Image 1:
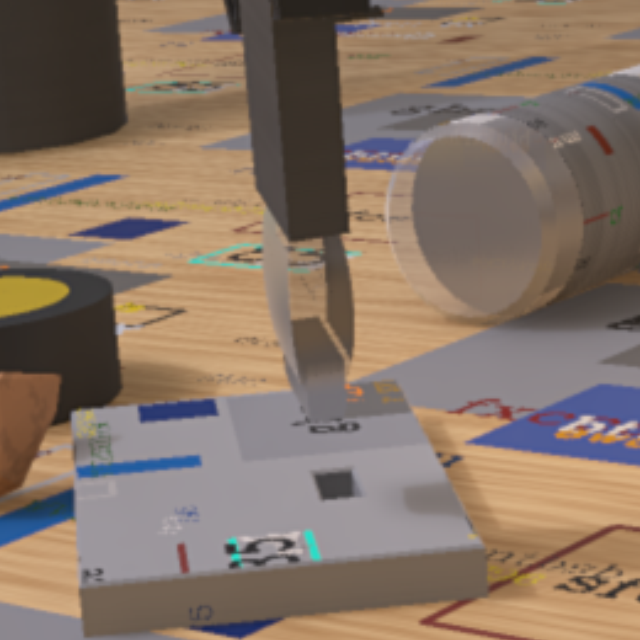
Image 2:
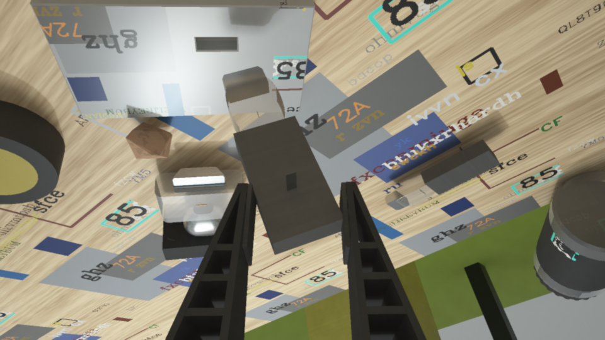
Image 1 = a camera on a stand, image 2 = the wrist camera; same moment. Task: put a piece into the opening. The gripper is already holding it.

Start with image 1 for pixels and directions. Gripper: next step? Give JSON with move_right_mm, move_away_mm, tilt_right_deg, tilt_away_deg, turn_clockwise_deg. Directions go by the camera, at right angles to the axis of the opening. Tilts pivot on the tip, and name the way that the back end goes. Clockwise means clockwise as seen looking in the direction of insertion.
{"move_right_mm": 2.0, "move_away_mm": 7.7, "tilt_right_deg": 0, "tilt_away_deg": 12, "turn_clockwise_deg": 7}
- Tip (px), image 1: [316, 401]
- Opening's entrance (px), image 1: [337, 483]
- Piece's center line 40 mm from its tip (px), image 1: [293, 103]
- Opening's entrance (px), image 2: [217, 44]
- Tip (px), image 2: [241, 75]
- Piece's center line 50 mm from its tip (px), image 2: [292, 196]
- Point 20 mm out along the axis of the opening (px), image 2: [219, 83]
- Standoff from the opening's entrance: 13.2 mm
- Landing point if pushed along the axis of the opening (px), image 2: [238, 50]
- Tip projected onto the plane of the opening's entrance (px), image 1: [323, 500]
